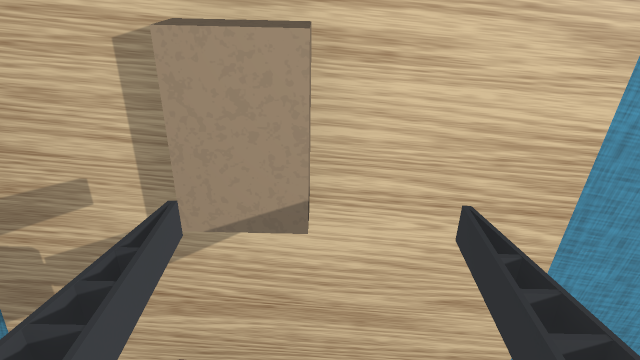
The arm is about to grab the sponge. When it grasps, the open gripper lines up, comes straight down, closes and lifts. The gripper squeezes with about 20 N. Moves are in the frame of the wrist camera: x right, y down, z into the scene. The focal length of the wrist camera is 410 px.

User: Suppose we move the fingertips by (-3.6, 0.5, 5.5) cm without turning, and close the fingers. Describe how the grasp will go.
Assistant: It's held firmly, and lifts cleanly.

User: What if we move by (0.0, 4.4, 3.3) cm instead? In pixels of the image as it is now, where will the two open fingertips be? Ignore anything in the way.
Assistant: (206, 312) and (432, 316)

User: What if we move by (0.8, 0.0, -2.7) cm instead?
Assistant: (177, 227) and (519, 233)

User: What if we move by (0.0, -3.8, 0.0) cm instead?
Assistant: (180, 111) and (458, 116)

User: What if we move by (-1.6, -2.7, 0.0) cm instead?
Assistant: (135, 142) and (414, 147)

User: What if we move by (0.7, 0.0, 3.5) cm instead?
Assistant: (222, 210) and (446, 214)

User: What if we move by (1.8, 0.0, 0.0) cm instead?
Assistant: (232, 218) and (511, 223)

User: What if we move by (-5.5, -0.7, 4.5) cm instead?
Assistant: (93, 193) and (305, 197)

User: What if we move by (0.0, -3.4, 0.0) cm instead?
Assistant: (180, 121) and (458, 126)
